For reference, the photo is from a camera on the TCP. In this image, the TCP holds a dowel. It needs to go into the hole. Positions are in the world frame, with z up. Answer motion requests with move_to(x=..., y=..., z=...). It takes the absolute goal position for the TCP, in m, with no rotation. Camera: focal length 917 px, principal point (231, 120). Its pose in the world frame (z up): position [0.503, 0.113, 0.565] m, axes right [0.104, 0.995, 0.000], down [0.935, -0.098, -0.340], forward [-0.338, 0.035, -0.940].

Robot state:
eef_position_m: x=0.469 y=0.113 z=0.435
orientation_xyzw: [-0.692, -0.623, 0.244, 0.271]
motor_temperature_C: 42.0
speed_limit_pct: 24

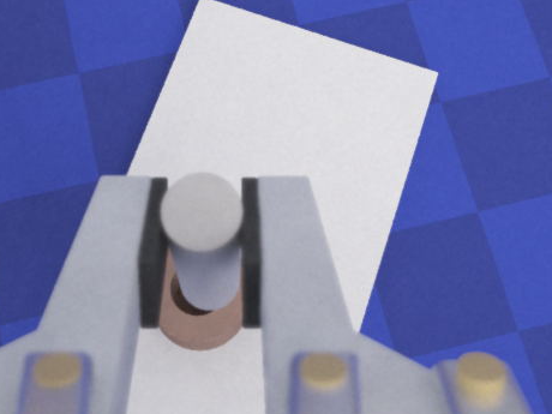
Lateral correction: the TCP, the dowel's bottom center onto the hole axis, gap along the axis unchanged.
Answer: move_to(x=0.467, y=0.110, z=0.435)

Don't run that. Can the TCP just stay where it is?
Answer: move_to(x=0.469, y=0.113, z=0.435)
